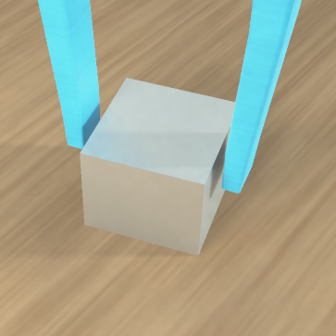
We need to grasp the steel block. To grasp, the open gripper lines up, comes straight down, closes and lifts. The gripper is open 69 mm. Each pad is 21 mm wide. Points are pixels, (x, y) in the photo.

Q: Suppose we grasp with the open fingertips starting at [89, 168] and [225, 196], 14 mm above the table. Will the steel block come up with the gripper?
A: Yes.
